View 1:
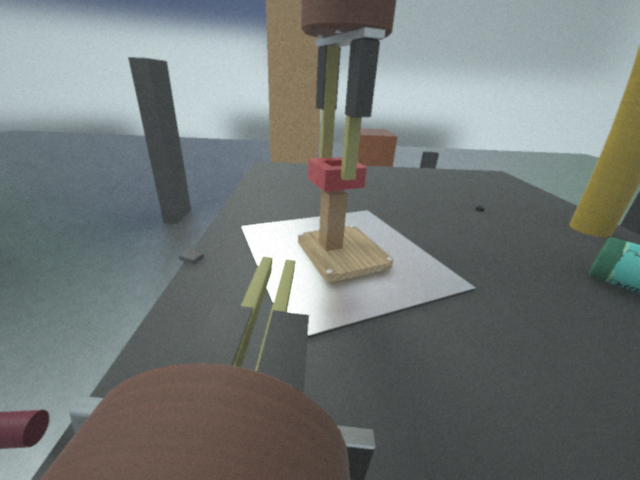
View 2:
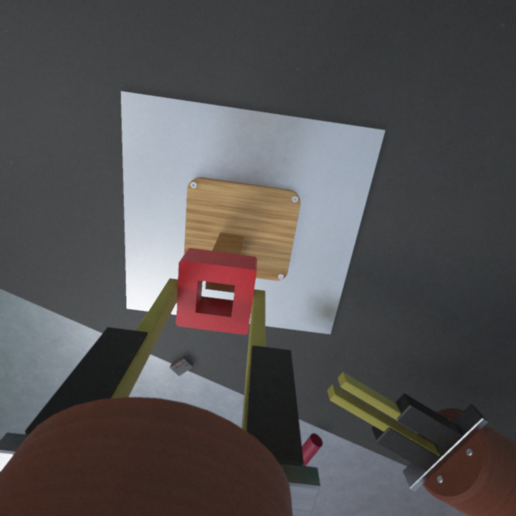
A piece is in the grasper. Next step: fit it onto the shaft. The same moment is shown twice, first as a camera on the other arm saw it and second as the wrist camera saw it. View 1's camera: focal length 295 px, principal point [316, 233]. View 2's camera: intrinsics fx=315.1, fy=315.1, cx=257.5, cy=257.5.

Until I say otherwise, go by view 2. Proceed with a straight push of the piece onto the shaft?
Yes. It's lined up and straight, so guide it straight on.
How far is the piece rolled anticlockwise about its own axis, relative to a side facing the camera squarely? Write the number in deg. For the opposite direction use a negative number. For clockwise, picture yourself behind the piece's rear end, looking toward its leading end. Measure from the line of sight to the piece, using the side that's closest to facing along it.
10
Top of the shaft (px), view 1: [334, 191]
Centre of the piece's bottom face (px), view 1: [335, 183]
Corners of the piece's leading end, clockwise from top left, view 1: [307, 178], [344, 175], [365, 188], [324, 192]
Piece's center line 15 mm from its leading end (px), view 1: [336, 168]
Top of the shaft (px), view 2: [221, 277]
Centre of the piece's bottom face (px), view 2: [219, 283]
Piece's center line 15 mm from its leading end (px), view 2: [216, 294]
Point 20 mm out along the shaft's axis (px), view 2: [217, 292]
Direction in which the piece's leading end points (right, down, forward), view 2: [0.02, -0.38, 0.92]
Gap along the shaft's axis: 9.0 mm
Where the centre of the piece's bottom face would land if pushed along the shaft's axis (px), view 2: [221, 277]
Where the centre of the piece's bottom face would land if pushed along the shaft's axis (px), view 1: [334, 191]
